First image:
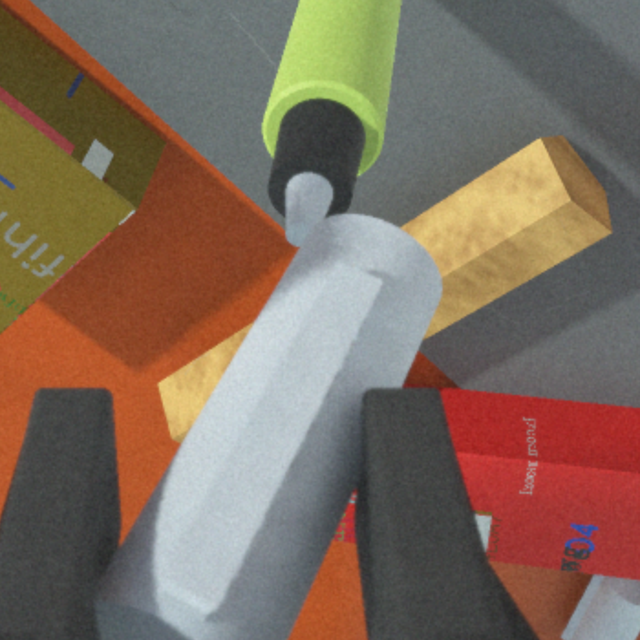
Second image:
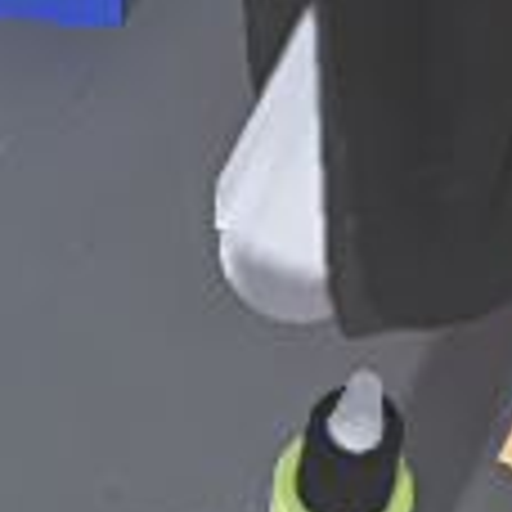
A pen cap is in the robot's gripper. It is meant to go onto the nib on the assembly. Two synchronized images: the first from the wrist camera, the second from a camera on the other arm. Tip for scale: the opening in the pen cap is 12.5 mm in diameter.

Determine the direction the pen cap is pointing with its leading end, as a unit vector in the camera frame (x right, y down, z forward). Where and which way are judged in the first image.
[0.43, -0.60, 0.68]

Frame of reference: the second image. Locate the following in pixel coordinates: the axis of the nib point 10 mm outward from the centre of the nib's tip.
(377, 331)

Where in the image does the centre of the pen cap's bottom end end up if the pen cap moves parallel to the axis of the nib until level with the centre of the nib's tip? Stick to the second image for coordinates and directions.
(283, 324)

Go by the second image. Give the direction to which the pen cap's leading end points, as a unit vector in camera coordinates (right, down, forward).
[-0.20, 0.30, 0.93]

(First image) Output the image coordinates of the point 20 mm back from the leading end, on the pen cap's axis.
(292, 420)

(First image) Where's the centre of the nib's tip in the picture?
(300, 235)

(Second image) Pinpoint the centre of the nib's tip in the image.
(365, 385)

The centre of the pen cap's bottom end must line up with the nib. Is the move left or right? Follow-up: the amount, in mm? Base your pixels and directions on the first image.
8.1 mm left

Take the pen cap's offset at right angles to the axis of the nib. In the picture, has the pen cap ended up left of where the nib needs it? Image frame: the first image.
No

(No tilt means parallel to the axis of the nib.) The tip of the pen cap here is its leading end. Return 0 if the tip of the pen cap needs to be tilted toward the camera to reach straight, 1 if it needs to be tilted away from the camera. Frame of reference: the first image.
1

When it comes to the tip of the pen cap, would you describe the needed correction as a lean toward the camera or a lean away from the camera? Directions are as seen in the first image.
Away

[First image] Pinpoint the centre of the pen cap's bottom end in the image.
(372, 268)

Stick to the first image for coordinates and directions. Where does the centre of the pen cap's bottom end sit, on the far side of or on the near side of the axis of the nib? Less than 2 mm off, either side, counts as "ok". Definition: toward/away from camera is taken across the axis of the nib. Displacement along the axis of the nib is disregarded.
near side

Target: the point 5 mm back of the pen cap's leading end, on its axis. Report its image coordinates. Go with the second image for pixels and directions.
(305, 233)

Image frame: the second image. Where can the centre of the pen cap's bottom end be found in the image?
(292, 253)

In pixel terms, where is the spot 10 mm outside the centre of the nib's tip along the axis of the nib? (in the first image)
(288, 292)

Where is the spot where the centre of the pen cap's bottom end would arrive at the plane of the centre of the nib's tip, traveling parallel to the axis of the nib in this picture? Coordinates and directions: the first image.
(381, 195)

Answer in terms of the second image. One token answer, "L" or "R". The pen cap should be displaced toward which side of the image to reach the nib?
R
